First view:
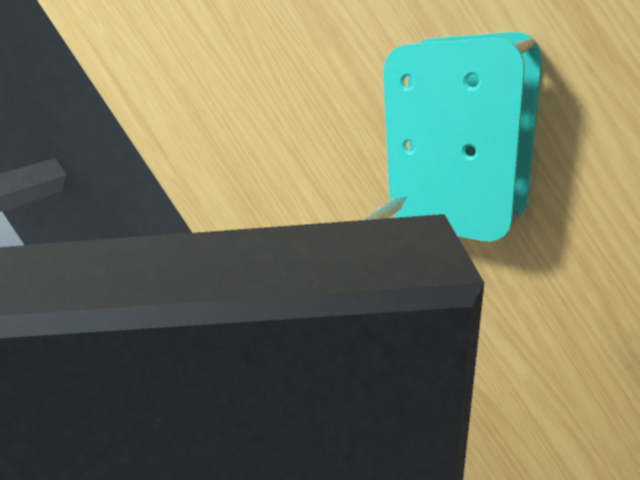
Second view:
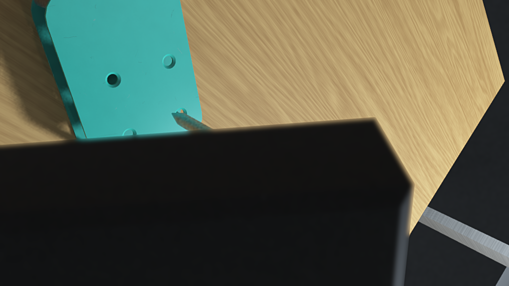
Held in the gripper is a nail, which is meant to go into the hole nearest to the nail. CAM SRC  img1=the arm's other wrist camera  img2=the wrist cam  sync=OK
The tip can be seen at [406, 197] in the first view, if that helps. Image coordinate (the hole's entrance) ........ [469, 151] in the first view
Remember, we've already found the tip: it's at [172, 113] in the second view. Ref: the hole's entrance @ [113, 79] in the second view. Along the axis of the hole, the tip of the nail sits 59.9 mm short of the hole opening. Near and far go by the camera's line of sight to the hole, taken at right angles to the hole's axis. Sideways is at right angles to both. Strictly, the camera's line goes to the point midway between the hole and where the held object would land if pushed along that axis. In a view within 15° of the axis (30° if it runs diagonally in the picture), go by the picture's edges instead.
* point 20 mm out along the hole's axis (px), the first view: [451, 165]
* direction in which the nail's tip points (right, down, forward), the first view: [0.62, -0.41, 0.67]
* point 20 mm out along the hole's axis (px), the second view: [129, 89]
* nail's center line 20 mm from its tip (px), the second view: [199, 129]
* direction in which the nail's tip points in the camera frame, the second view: [-0.62, -0.33, 0.72]
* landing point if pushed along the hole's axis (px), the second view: [113, 79]
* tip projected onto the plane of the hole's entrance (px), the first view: [469, 151]
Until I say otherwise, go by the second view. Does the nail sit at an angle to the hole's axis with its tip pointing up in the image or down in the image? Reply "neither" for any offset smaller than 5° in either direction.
neither
